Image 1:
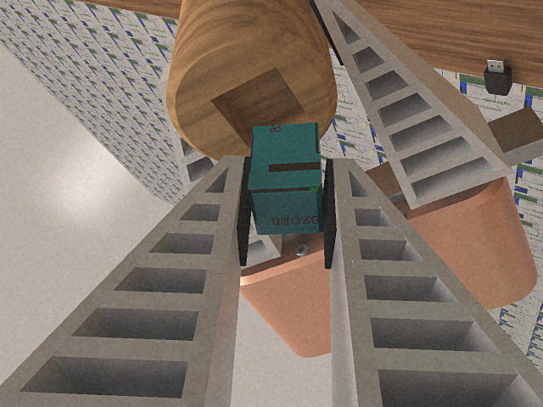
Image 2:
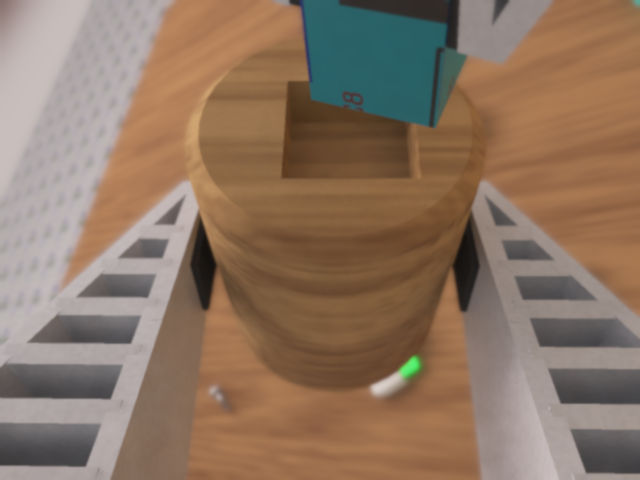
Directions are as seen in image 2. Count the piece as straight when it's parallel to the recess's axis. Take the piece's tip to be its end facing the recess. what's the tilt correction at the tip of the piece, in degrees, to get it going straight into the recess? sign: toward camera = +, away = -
-2°
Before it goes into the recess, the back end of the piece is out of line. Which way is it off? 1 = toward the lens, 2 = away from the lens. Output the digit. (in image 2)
2
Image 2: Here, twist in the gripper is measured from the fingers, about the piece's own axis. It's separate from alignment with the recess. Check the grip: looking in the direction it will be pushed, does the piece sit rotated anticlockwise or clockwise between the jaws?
It sits rotated anticlockwise between the jaws.
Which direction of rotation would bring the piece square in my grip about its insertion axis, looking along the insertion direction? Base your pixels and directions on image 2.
Clockwise
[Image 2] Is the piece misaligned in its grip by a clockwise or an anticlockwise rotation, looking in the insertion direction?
Anticlockwise
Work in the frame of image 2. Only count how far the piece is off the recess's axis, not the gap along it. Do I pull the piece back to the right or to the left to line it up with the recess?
left
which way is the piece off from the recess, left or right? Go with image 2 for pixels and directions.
right
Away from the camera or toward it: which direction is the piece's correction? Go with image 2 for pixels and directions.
Away from the camera.
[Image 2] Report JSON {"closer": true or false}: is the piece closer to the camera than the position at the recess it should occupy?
{"closer": true}
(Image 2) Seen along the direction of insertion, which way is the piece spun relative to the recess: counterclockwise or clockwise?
It's spun clockwise.
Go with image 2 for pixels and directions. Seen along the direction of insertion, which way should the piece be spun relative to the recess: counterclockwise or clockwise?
It should be spun counterclockwise.
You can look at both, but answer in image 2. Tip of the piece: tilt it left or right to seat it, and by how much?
Left by 4°
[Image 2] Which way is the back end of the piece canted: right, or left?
It's canted left.
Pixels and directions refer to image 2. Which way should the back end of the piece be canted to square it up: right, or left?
It should be canted right.
